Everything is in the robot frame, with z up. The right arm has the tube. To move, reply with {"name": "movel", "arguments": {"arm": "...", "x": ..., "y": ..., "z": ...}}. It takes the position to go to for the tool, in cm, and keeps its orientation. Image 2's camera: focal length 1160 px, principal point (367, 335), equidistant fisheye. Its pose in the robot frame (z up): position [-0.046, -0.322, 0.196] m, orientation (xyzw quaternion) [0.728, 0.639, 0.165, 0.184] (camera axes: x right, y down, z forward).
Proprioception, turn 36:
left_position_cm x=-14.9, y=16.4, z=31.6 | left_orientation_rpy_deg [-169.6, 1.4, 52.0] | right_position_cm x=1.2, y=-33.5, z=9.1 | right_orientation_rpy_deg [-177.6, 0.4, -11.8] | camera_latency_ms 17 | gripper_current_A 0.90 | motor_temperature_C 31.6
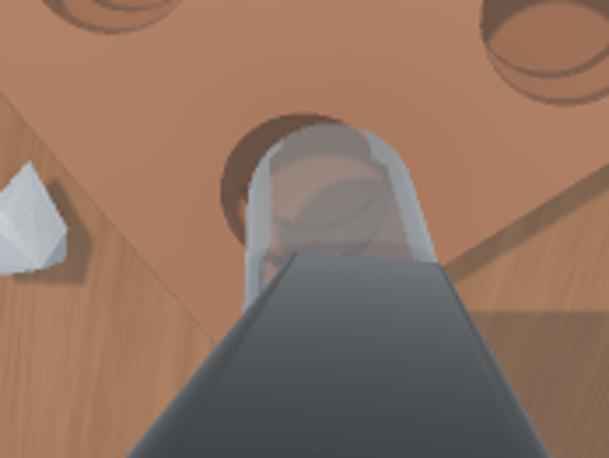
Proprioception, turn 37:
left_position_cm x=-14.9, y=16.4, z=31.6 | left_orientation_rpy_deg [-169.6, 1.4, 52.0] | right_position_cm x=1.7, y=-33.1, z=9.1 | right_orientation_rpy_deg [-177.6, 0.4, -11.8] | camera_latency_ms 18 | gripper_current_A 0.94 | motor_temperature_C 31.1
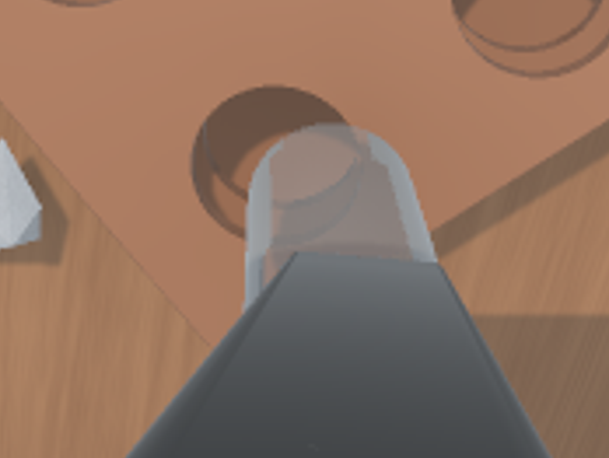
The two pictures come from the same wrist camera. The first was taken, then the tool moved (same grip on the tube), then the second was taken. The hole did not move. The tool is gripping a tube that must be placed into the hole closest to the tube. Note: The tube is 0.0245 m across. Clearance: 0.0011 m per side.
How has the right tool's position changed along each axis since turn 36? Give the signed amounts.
x=0.5, y=0.4, z=0.0

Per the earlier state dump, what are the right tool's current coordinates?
x=1.7, y=-33.1, z=9.1

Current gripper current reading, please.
0.94 A

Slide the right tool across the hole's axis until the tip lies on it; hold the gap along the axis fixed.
{"name": "movel", "arguments": {"arm": "right", "x": 1.4, "y": -33.9, "z": 9.1}}
